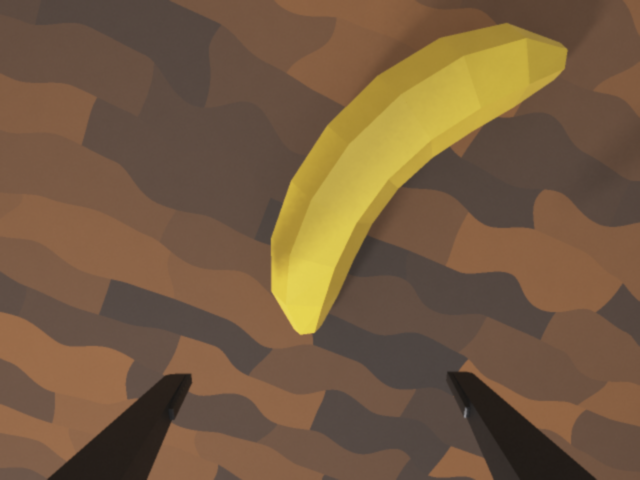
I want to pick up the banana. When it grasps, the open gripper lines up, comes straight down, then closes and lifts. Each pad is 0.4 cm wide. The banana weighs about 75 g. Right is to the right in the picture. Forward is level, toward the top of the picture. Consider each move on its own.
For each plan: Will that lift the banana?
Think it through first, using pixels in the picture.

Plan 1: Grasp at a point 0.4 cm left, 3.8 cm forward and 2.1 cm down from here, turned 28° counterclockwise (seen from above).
Open fingertips: [207, 305] and [417, 198]
Their height above the table: 1.6 cm
Way in: clear.
The fingers overlap it by 1.2 cm from their tips.
They meet a corner or a slope.
That's too steep for friction to hold.
Answer: No.

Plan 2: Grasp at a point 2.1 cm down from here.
Open fingertips: [208, 344] and [429, 342]
Their height above the table: 1.6 cm
Way in: clear.
Between the pads: nothing. They close 0.5 cm short of it.
Answer: No.

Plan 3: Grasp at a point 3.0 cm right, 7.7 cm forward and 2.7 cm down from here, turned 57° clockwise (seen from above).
Open fingertips: [336, 27] and [461, 242]
Their height above the table: 1.0 cm
Way in: clear.
The fingers overlap it by 1.9 cm from their tips.
Width at the pads: 3.2 cm
Once gripped, the pads press on it about 5° from head-on.
Weight: about 75 g
Center of mass: [378, 170], 1.7 cm horizontally from the middle of where it's gripped
The pads can hold that.
Answer: Yes.
